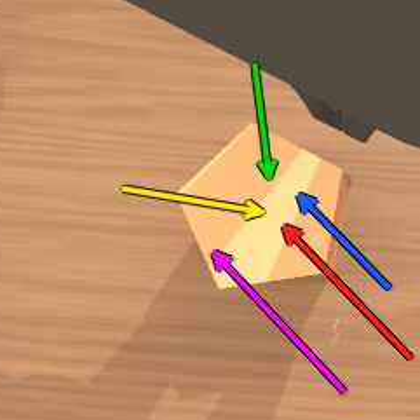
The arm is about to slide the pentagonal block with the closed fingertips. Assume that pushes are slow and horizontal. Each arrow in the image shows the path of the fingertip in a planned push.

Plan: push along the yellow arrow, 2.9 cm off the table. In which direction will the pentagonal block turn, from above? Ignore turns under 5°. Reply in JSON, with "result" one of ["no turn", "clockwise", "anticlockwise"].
{"result": "no turn"}
